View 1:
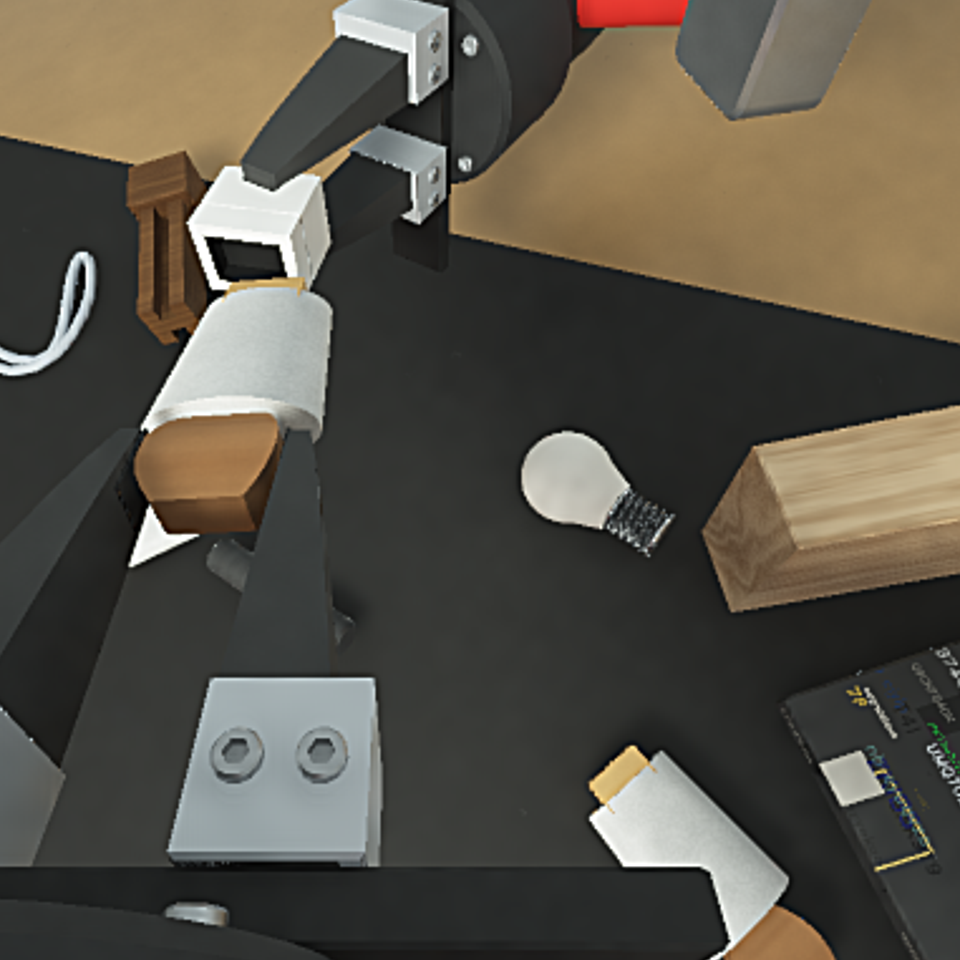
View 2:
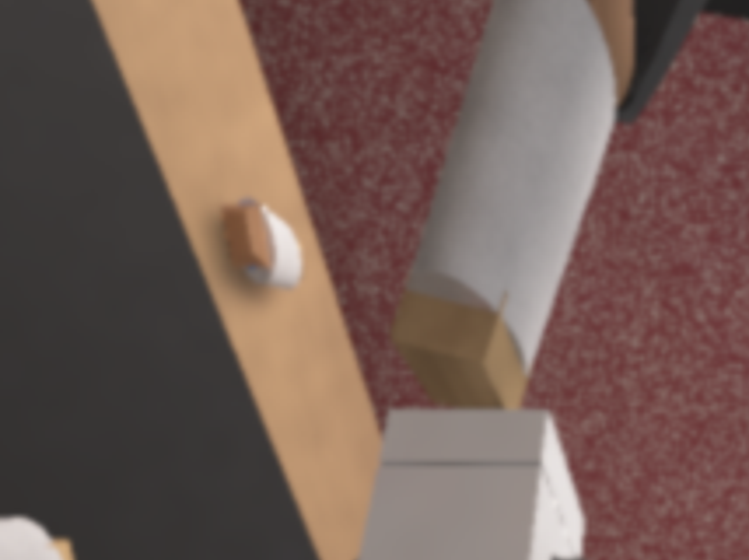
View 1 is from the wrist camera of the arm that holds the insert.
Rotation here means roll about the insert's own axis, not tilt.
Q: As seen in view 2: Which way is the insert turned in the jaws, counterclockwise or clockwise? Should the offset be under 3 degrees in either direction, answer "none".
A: Clockwise
